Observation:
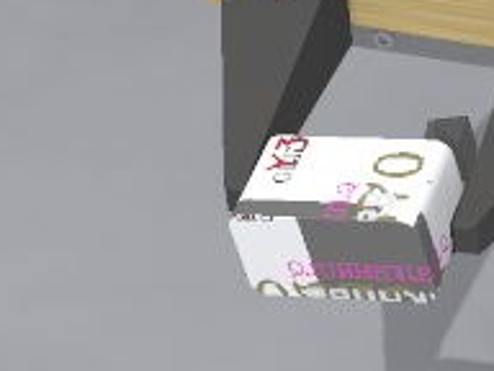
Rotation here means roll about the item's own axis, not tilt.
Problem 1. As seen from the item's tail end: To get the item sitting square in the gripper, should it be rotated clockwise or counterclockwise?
Counterclockwise
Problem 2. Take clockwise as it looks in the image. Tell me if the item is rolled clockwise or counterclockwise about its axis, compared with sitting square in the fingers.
Counterclockwise
